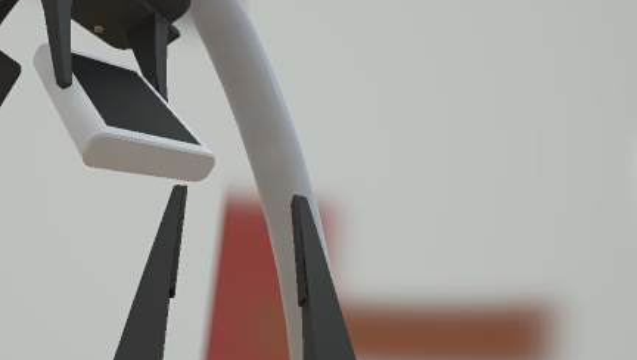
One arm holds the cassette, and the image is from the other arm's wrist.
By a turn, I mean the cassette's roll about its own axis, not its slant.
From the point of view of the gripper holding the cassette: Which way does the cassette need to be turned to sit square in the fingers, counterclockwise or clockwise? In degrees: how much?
counterclockwise, 15°
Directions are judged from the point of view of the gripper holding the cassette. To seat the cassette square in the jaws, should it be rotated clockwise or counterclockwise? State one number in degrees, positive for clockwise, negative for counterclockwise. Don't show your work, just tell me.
-15
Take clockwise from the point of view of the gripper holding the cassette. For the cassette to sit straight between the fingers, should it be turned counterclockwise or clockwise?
counterclockwise
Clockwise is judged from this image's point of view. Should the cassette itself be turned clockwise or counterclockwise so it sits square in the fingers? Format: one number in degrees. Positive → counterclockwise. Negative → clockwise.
-15
